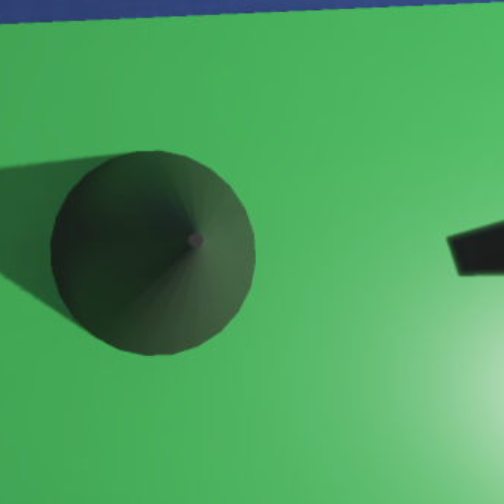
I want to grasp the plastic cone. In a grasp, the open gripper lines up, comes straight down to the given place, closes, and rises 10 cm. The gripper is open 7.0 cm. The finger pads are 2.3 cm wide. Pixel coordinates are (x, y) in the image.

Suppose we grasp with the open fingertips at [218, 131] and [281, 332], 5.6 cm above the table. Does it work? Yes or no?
No
